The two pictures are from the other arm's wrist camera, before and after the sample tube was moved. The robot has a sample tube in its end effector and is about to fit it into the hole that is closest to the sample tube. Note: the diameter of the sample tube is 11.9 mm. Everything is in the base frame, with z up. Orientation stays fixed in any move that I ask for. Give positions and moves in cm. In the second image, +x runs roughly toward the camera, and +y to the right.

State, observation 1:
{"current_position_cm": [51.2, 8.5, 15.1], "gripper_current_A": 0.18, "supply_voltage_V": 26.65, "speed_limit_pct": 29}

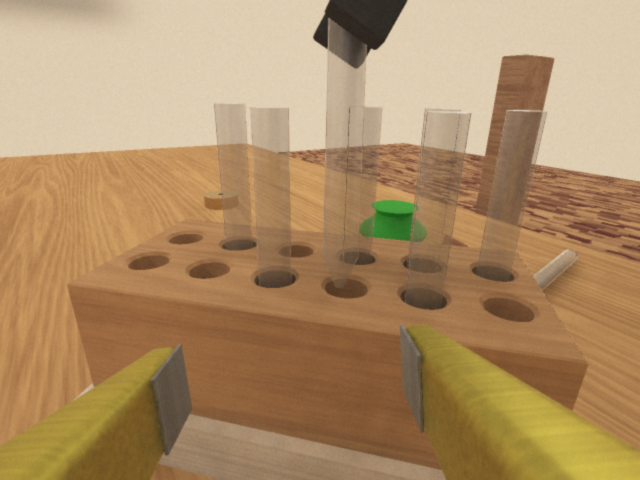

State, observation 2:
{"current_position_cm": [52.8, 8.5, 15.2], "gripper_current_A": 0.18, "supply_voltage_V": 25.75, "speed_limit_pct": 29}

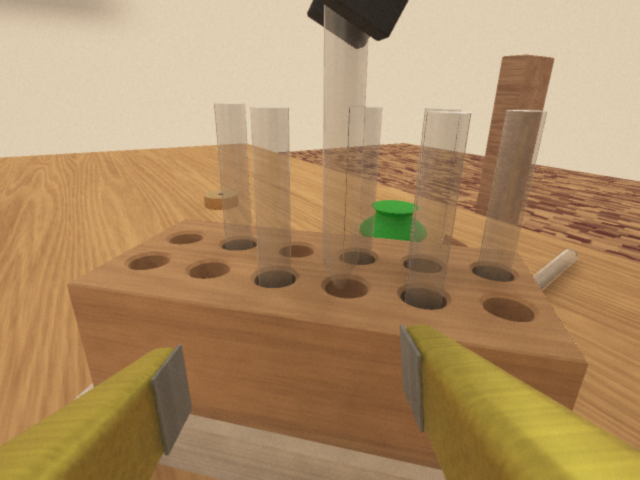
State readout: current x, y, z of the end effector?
[52.8, 8.5, 15.2]
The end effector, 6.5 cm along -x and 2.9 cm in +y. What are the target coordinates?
[46.3, 11.4, 15.2]
